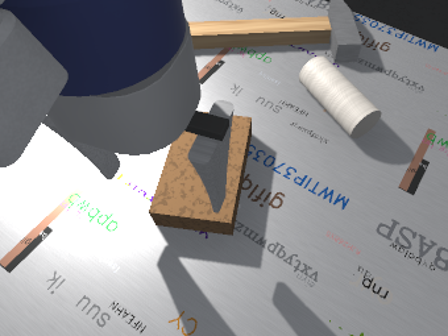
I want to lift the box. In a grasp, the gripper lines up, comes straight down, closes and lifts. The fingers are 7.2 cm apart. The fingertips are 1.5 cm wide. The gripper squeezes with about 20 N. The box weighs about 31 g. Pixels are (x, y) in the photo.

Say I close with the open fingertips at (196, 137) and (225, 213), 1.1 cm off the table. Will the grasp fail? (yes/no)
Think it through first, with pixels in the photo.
Way in: a finger hits the box at (218, 213).
Answer: yes
